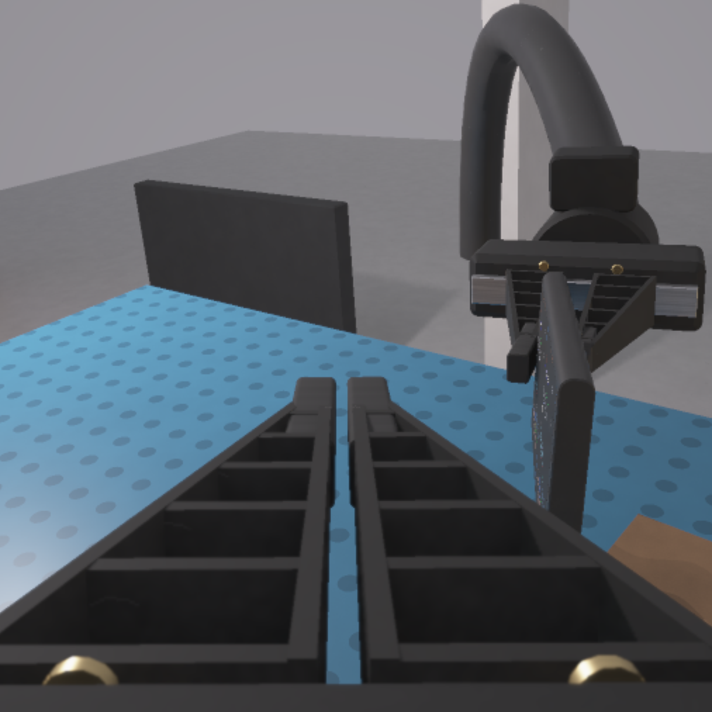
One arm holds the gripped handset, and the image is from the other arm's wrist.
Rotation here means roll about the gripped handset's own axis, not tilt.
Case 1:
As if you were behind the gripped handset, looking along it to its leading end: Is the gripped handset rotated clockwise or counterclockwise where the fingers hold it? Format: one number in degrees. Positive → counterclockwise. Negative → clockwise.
3

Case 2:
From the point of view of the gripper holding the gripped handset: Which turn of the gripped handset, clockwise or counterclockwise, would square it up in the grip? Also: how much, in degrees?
3° clockwise

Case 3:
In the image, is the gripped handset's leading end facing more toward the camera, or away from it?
toward

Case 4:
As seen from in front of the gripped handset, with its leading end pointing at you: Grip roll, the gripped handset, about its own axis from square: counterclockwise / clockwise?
clockwise
